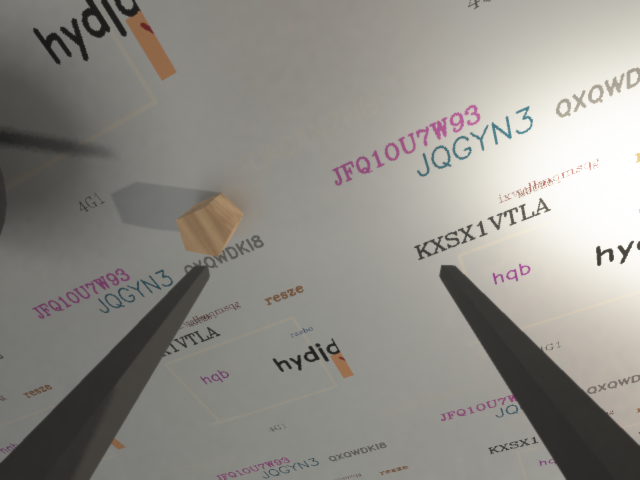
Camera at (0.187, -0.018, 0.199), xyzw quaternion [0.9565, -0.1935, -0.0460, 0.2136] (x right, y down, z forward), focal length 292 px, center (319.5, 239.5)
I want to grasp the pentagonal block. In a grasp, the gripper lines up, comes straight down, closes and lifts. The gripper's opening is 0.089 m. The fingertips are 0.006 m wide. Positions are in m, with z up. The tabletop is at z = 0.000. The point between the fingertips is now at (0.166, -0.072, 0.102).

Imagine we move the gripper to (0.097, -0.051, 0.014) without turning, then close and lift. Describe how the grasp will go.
It's held firmly, and lifts cleanly.

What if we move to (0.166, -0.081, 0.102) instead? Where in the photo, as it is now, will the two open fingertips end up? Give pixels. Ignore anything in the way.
(221, 287) and (444, 286)

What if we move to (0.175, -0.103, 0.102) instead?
(266, 320) and (478, 320)

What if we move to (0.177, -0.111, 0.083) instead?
(283, 304) and (465, 304)

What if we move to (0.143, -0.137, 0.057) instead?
(259, 327) and (401, 327)
